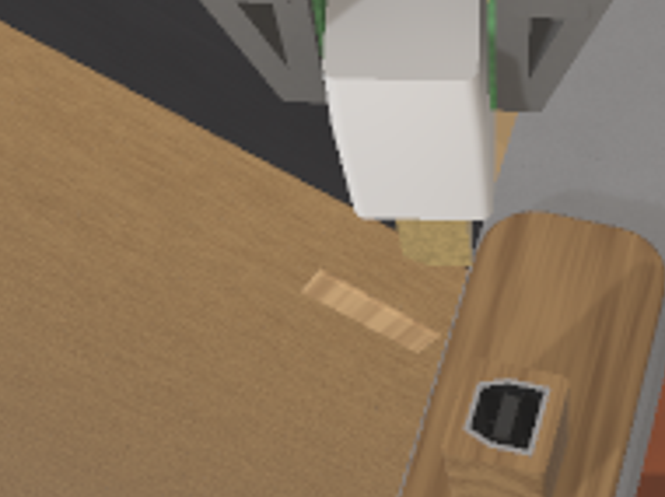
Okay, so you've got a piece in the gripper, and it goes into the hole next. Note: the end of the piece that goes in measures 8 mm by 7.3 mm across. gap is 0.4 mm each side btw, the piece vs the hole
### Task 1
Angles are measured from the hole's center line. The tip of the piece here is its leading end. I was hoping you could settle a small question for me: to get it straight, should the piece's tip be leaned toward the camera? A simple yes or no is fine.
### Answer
Yes
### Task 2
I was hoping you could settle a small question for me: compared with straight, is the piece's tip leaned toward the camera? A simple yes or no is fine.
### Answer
No
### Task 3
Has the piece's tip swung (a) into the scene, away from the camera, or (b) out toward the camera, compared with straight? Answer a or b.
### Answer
a
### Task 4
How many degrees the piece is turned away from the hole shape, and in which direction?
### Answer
14° counterclockwise
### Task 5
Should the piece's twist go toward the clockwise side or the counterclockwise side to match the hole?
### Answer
clockwise
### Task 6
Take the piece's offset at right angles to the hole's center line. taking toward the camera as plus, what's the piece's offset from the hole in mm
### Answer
-7.2 mm
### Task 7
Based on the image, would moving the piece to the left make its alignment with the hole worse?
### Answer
Yes
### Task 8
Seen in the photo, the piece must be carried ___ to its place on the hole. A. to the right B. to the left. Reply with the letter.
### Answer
A
